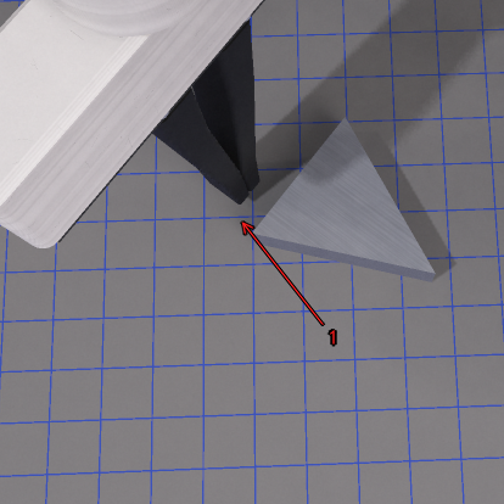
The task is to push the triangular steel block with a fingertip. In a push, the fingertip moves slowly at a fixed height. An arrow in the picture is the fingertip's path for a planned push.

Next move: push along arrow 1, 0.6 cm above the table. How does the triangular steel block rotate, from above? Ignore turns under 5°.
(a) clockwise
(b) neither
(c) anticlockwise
a
